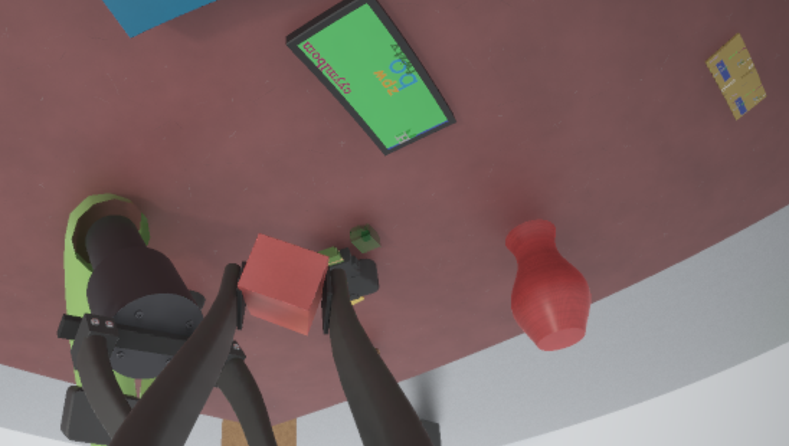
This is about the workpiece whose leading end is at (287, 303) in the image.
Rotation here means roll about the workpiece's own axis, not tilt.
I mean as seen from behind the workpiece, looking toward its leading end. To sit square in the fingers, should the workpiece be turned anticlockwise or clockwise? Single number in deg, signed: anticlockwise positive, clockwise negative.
+18

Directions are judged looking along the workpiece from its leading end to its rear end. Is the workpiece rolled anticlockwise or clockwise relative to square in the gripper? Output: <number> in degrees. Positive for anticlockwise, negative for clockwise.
+18
